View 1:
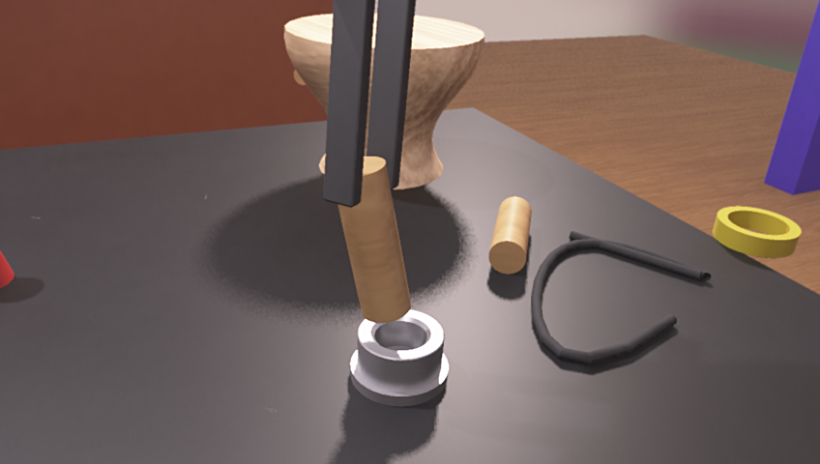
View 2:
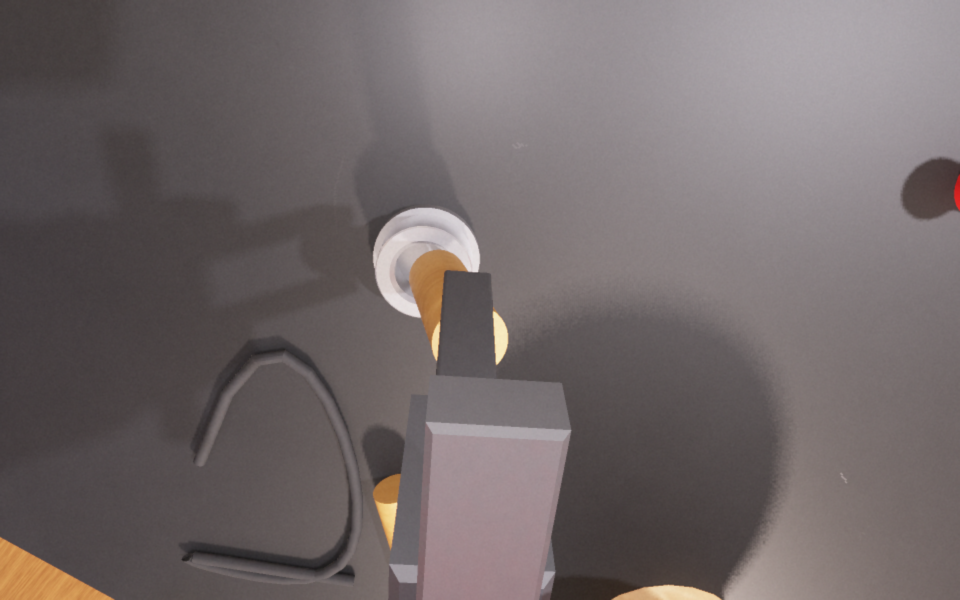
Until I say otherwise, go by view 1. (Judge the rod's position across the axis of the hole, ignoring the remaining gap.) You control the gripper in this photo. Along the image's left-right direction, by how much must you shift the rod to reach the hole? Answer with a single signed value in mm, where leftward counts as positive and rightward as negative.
-4.7 mm

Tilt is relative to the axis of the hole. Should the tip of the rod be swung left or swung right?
It should be swung left.

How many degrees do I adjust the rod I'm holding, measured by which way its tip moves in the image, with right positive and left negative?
-11.3°
